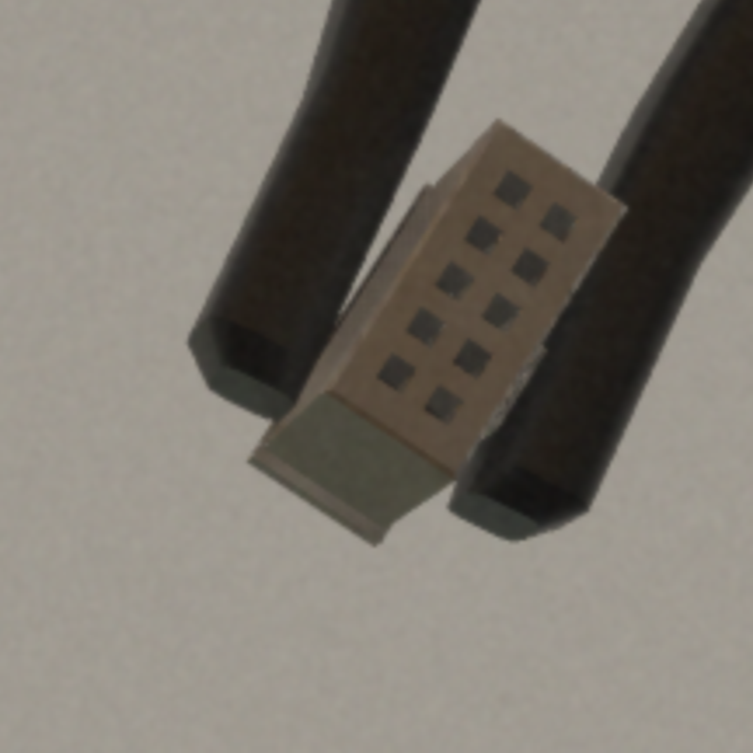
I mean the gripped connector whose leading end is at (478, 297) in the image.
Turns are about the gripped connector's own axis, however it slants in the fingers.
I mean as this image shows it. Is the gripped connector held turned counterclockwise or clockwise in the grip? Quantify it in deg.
clockwise, 7°
